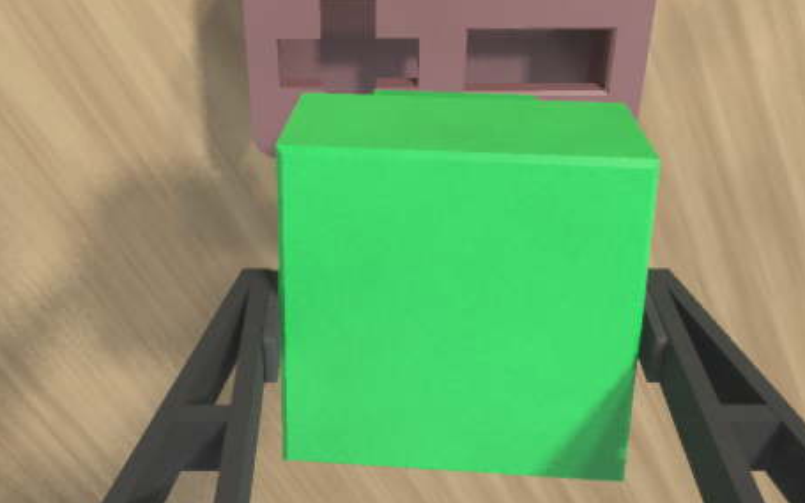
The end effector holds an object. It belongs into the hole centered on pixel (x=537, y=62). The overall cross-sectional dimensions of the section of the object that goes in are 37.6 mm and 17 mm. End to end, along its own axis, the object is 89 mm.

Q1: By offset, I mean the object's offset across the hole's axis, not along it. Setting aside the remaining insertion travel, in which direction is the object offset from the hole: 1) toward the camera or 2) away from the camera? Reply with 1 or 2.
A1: 1

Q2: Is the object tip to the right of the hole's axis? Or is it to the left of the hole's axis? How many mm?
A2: 25 mm left

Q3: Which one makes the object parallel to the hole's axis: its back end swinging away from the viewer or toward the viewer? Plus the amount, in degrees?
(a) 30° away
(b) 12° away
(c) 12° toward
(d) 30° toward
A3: b
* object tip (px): [452, 126]
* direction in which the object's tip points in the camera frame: [0.09, -0.30, 0.95]
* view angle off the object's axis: 19°
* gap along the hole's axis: 36 mm
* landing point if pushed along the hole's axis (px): [441, 61]
